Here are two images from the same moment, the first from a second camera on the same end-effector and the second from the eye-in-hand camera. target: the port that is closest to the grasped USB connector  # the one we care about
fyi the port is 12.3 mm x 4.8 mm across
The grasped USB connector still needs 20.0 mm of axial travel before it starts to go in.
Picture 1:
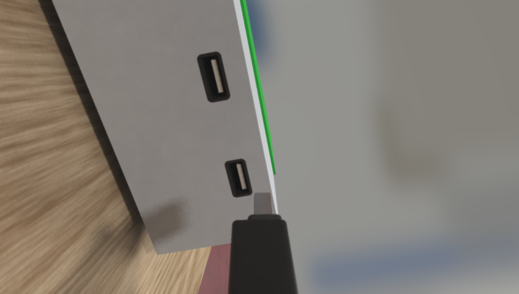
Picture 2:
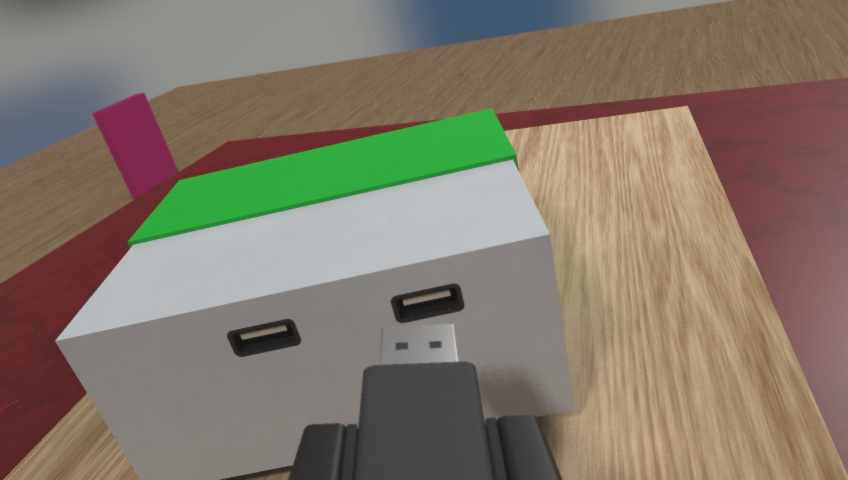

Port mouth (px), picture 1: (238, 178)
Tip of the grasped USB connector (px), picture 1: (262, 210)
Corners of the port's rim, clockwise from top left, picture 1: (227, 163), (242, 161), (249, 192), (235, 195)
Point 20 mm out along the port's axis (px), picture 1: (237, 217)
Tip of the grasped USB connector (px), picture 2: (418, 335)
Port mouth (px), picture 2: (427, 303)
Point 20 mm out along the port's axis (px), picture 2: (433, 367)
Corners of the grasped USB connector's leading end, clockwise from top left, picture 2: (381, 325), (454, 323), (454, 345), (382, 348)
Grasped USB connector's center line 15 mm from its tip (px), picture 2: (420, 396)
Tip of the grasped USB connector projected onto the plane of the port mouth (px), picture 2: (414, 274)
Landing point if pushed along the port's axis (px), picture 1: (259, 172)
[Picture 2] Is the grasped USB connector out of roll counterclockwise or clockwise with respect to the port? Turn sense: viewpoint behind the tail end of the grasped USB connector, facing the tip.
Clockwise
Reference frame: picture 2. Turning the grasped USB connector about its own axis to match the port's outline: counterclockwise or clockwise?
Counterclockwise
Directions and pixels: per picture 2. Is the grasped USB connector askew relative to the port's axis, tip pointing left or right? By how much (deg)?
1° right
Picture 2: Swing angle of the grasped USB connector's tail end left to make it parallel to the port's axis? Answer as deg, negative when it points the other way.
-1
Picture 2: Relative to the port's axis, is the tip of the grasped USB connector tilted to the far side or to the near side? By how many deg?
0°
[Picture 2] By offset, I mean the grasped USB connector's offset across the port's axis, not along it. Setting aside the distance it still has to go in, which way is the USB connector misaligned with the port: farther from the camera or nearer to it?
Nearer
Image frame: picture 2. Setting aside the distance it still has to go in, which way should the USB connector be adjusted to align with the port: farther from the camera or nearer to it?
Farther
